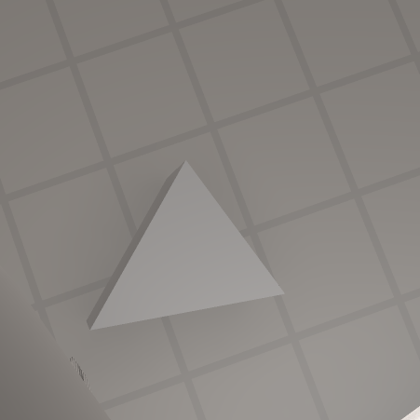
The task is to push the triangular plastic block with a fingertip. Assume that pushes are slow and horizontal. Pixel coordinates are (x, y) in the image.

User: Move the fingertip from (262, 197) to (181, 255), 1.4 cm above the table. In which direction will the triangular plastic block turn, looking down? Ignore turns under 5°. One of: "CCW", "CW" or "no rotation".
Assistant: no rotation
